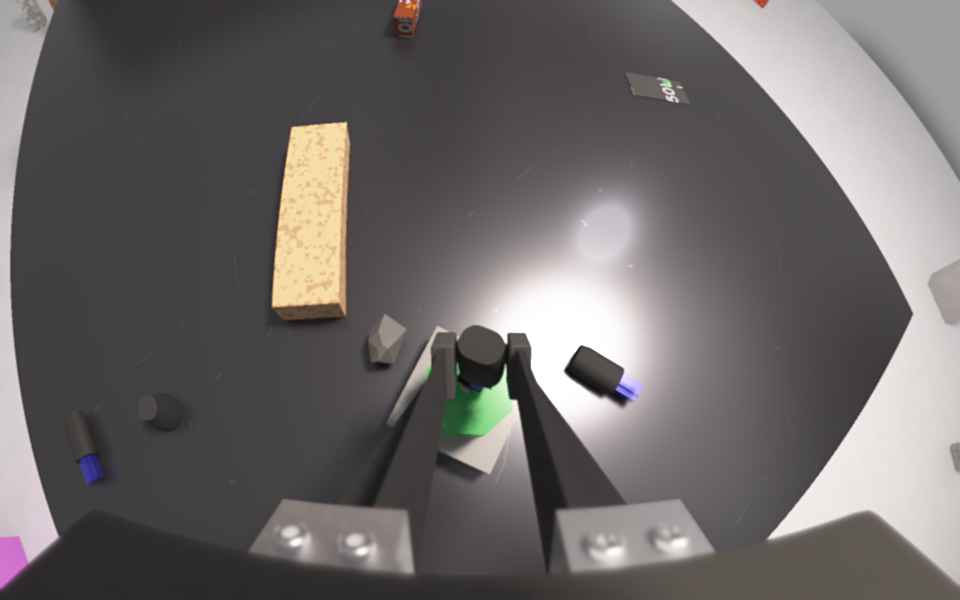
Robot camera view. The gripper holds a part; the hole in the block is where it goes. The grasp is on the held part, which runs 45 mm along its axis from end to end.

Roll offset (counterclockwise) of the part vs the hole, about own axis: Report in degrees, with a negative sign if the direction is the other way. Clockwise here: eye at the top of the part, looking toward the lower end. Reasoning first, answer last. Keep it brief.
Across its lower end, its midline runs from (468, 373) to (494, 383)
Matched to the hole, that would run from (469, 372) to (494, 383)
So it's rolled about 2° counterclockwise
Answer: 2
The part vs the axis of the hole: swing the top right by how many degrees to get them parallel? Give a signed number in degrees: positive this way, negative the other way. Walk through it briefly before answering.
Lower end at (481, 378)
30 mm back along its center line: (481, 357)
If it were straight, that would be at (493, 363)
The difference has a component of 11.6 px left
At about 2.78 px/mm, that's 11.6 / 2.78 = 4.2 mm
Its top leans asin(4.2 / 30) = 8° that way, so its lower end points right
Answer: 8
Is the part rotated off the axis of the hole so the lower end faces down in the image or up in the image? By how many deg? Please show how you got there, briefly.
Lower end at (481, 378)
30 mm back along its center line: (481, 357)
If it were straight, that would be at (493, 363)
The difference has a component of 5.7 px up in the image
At about 2.73 px/mm, that's 5.7 / 2.73 = 2.1 mm
Its top leans asin(2.1 / 30) = 4° that way, so its lower end points down in the image
Answer: down, 4°
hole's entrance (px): (471, 379)
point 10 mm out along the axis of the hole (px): (474, 375)
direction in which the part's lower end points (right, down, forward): [0.00, 0.40, 0.92]
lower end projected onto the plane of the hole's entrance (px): (478, 381)
